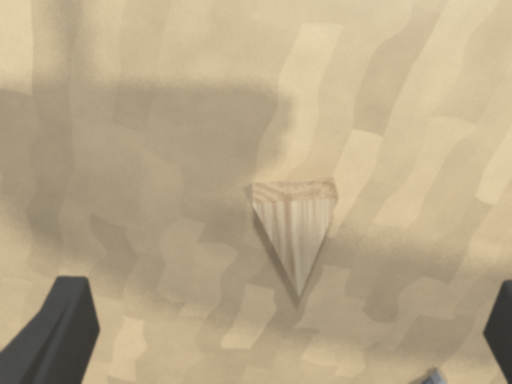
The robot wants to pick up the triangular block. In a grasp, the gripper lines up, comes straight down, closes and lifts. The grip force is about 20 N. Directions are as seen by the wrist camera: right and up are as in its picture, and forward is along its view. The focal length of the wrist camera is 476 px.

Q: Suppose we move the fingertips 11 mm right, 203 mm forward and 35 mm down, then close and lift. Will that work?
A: Yes
